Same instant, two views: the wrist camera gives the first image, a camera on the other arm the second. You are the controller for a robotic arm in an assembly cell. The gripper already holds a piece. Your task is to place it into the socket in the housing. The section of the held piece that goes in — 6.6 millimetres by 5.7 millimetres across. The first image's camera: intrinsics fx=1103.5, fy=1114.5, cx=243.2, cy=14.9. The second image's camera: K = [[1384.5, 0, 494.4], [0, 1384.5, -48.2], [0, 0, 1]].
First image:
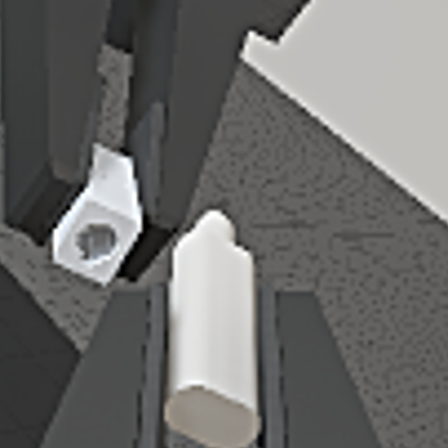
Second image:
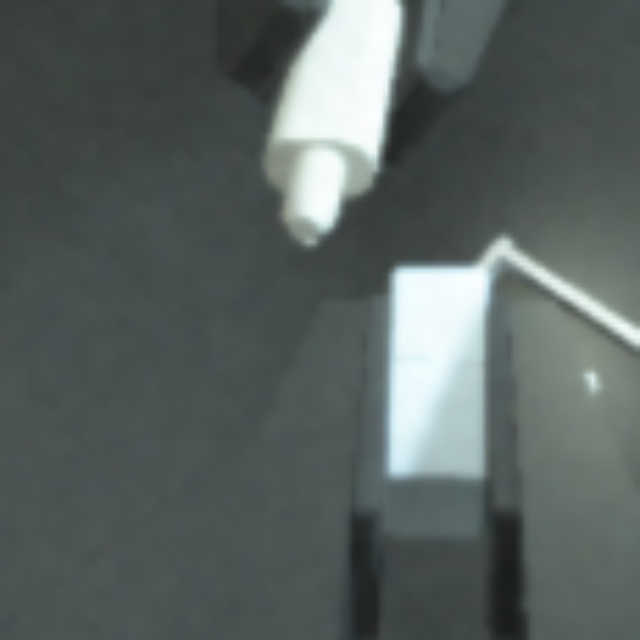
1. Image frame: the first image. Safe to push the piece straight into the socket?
No. Swing the piece's tail end 9.6° to the right and 5.9° toward the viewer, pivoting on its leading end. Move the piece 19 mm to the left. Then guide it straight in.
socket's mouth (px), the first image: (97, 242)
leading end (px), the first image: (214, 220)
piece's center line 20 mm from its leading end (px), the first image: (213, 302)
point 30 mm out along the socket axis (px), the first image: (107, 354)
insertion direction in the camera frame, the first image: [-0.17, -0.29, 0.94]
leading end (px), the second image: (305, 229)
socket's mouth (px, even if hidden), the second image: (439, 302)
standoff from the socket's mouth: 1 mm
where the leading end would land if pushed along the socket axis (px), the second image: (304, 234)
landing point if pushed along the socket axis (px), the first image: (213, 217)
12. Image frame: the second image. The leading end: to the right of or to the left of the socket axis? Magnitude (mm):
left, 15 mm
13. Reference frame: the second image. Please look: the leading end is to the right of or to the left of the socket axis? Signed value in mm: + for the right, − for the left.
-15
